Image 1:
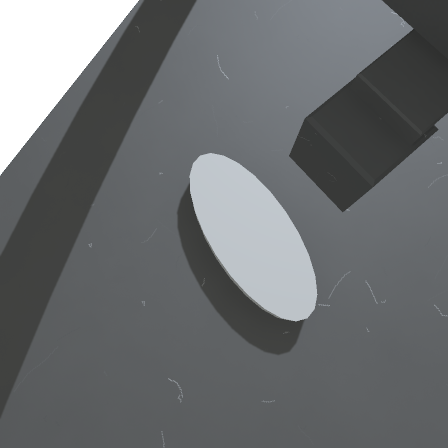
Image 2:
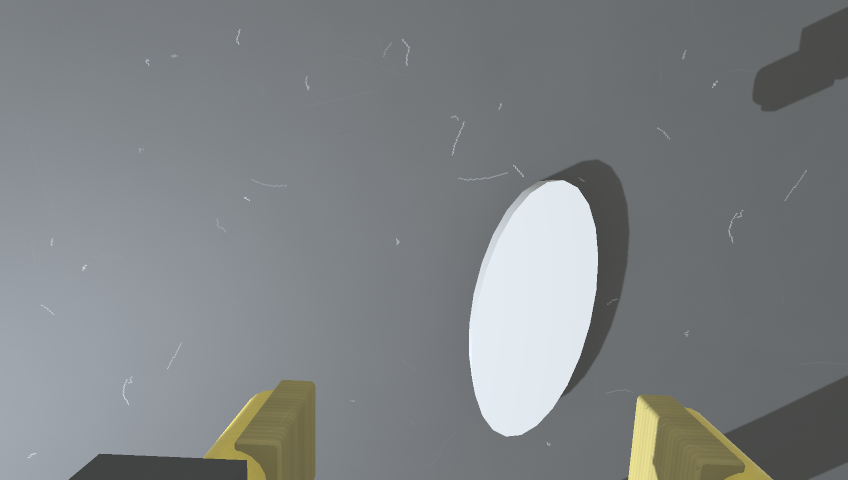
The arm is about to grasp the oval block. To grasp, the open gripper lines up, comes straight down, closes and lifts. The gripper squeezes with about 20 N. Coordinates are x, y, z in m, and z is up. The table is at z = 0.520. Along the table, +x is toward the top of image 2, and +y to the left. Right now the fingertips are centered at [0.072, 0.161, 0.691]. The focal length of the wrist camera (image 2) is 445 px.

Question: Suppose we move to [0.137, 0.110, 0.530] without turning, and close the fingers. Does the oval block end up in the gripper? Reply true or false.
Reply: false
